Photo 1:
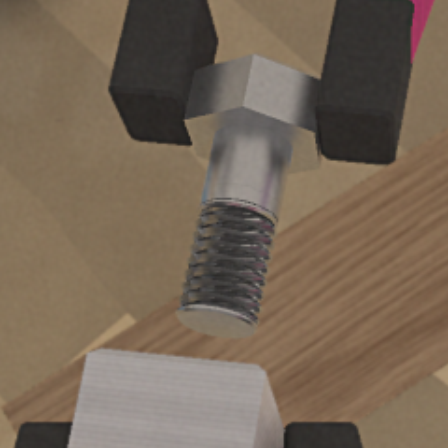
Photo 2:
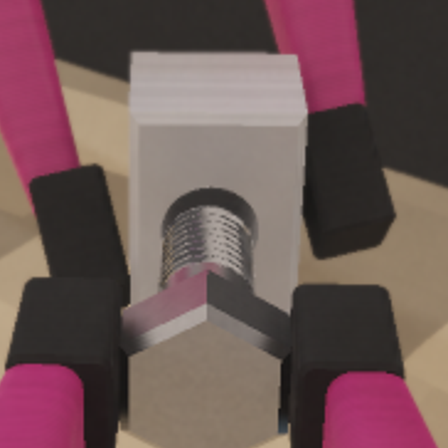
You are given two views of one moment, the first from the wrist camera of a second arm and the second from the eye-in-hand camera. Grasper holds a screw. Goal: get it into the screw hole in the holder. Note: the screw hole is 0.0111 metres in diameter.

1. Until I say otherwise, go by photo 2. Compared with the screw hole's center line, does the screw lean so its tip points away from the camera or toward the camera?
Away

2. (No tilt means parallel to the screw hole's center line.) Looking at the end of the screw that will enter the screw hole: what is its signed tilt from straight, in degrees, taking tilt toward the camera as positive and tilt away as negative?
-3°

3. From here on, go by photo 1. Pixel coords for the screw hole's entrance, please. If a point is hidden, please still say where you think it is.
(203, 396)

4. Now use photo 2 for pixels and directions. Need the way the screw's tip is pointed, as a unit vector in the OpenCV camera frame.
[0.01, -0.50, 0.86]

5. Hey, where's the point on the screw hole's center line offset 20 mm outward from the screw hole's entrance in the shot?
(215, 325)

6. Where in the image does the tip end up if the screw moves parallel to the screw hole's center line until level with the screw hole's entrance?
(205, 210)

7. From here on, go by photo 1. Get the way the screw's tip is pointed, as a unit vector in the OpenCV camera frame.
[-0.20, 0.96, -0.18]

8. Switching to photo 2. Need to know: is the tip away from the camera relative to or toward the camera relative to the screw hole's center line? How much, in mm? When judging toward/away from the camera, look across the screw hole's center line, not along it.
Toward, 2.6 mm

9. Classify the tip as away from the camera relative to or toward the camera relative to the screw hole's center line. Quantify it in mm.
Toward, 2.6 mm

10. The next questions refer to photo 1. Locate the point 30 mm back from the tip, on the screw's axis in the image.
(263, 92)

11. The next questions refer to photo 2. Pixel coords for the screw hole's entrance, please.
(210, 231)

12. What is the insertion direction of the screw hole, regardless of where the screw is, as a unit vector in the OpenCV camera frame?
[-0.02, -0.54, 0.84]

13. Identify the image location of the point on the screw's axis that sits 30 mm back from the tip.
(204, 392)

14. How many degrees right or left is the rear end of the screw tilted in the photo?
2° left.

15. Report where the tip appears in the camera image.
(207, 245)

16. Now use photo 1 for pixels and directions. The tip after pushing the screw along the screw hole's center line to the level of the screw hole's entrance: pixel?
(204, 389)

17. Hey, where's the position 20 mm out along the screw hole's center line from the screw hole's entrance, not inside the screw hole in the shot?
(231, 241)

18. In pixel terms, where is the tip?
(216, 324)

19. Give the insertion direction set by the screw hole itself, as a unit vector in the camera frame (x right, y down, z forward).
[-0.17, 0.96, -0.24]

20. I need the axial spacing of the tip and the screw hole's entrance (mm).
8.0 mm

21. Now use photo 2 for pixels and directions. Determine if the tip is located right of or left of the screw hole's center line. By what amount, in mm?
Left, 0.3 mm
